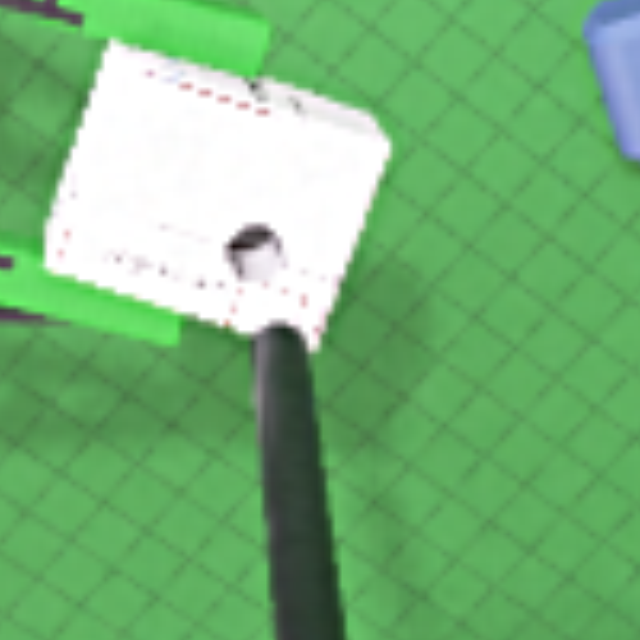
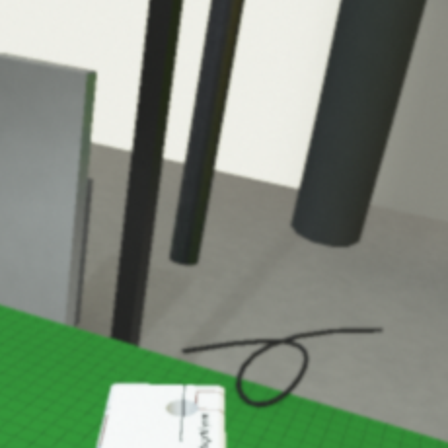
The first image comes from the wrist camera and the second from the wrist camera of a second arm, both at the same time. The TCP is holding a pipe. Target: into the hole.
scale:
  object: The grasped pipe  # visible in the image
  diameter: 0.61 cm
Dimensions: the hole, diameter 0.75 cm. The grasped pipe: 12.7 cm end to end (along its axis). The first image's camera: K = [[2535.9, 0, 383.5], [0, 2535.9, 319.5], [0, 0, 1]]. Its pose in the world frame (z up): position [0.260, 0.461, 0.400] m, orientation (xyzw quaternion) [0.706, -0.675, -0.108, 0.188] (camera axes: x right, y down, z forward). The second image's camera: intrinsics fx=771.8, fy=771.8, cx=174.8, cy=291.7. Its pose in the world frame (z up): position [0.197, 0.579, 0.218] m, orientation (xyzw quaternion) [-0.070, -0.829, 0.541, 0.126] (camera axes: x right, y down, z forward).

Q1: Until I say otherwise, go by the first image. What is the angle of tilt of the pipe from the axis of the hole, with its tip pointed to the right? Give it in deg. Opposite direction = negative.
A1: 5
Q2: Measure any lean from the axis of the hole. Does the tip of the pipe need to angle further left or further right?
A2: Further left
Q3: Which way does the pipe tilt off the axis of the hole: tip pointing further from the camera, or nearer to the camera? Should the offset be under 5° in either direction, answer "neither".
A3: Nearer
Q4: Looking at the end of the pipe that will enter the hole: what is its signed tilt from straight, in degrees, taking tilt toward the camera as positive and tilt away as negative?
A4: 7°
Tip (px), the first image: (279, 345)
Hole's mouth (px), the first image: (256, 254)
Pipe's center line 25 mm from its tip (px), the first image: (291, 461)
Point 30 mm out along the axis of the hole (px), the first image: (279, 329)
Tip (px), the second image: (183, 259)
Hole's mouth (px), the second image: (182, 407)
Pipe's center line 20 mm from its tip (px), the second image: (200, 163)
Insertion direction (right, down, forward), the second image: [0.00, 0.92, 0.40]
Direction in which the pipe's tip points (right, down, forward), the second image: [-0.15, 0.91, 0.39]
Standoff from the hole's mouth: 3.5 cm
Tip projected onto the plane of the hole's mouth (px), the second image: (183, 409)
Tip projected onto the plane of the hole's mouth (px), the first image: (251, 256)
